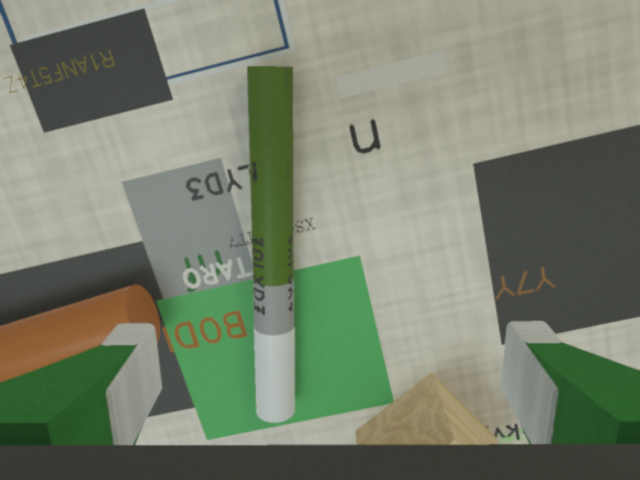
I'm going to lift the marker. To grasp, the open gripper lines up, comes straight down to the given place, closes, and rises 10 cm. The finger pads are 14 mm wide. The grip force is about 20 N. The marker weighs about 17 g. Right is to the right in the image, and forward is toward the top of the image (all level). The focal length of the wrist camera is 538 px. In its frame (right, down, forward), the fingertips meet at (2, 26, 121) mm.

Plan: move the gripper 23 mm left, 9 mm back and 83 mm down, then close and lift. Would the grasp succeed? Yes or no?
No
